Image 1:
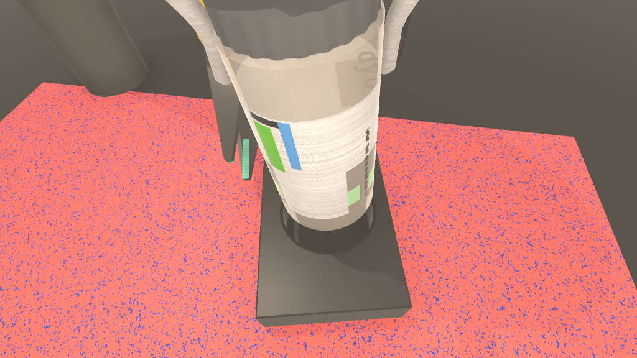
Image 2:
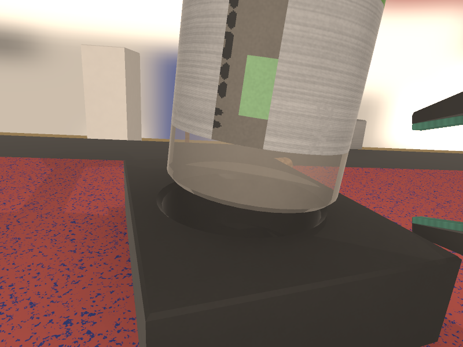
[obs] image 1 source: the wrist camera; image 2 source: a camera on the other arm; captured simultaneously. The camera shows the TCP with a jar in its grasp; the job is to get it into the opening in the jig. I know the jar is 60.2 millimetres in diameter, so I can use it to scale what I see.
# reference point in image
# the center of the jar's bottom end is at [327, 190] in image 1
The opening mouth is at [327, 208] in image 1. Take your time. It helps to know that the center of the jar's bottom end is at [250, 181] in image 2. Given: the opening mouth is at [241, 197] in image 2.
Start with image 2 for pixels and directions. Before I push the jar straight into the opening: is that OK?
Not yet. Tilt the jar's tail end 5° to the left, pivoting on its leading end. Shift the jar 3.0 mm to the left and 7.8 mm further from the camera. Then push it straight in.
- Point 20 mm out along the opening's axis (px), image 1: [327, 192]
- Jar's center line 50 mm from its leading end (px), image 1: [318, 140]
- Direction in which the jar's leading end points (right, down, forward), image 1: [0.12, 0.56, 0.82]
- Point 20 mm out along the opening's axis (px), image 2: [245, 148]
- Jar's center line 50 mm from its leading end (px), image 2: [275, 34]
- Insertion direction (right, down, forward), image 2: [-0.06, 0.96, 0.29]
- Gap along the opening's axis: 9.4 mm
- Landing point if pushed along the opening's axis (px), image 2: [248, 206]
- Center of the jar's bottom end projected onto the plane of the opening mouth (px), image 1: [327, 197]
